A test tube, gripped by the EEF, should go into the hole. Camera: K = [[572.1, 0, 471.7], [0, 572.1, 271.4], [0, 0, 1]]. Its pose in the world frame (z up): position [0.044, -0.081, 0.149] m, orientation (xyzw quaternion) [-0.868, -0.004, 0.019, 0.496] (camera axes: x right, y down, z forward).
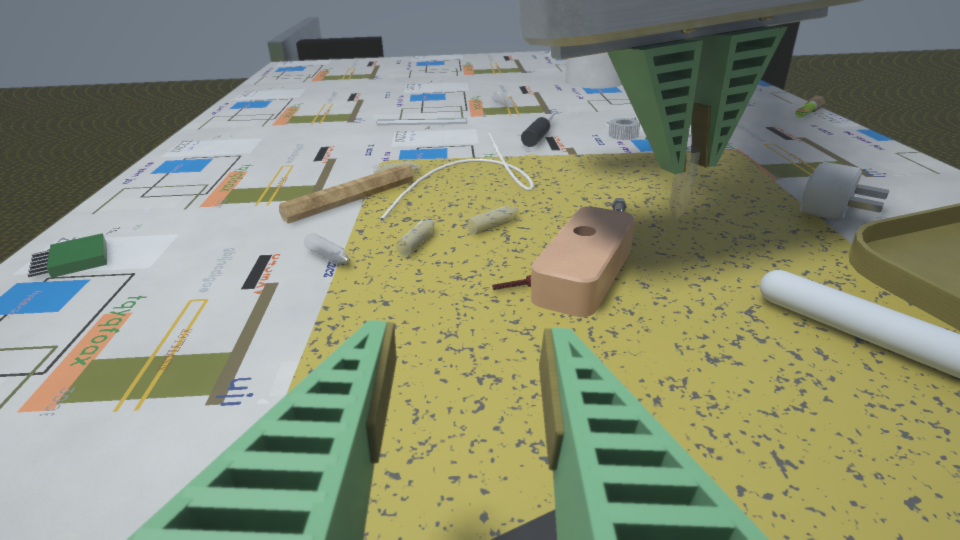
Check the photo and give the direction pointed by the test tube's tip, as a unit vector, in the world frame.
[-0.02, 0.01, -1.00]
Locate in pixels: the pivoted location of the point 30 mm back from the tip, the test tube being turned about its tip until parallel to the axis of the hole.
(686, 159)
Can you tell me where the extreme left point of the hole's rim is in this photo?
(573, 229)
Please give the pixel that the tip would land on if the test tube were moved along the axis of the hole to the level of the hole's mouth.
(674, 231)
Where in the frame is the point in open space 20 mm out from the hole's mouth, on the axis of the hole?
(587, 194)
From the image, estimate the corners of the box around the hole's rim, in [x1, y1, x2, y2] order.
[573, 226, 596, 236]
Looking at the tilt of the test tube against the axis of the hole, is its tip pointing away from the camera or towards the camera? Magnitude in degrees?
0°
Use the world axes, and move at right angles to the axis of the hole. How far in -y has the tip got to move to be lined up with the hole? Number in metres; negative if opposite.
-0.002
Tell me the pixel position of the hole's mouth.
(584, 231)
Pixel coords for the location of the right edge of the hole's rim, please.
(596, 232)
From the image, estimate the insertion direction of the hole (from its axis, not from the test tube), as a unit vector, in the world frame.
[0.00, 0.00, -1.00]
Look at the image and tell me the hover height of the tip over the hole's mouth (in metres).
0.007 m
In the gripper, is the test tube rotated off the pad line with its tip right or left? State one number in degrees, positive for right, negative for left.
-5
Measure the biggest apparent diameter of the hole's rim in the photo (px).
23 px
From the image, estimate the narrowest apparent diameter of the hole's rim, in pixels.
10 px
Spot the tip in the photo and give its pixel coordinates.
(676, 218)
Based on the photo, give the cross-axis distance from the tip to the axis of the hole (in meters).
0.044 m
